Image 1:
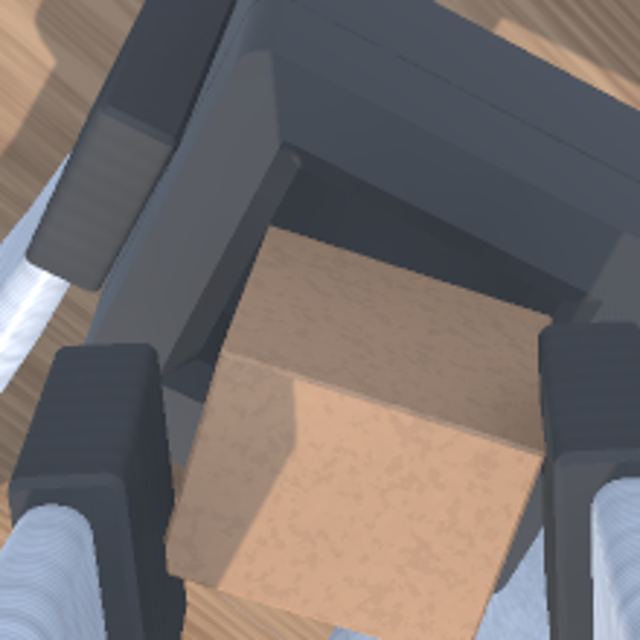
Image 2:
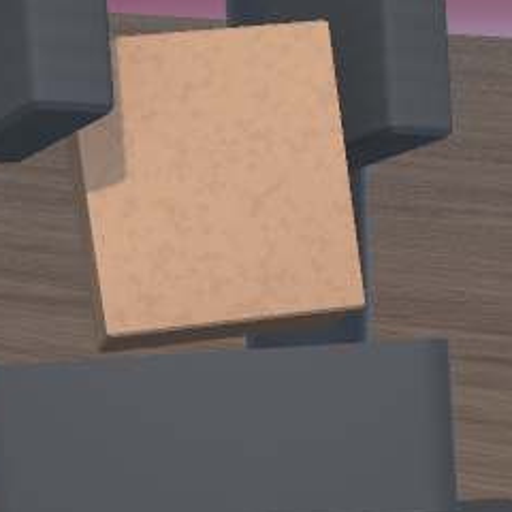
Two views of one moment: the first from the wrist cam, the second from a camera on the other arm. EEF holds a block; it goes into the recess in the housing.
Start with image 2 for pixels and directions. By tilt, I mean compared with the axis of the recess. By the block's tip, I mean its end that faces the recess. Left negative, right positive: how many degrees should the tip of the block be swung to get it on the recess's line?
-4°
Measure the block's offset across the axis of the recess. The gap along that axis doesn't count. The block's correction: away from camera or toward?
Away from the camera.
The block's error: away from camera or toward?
Toward the camera.
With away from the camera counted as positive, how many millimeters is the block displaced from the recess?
-1 mm
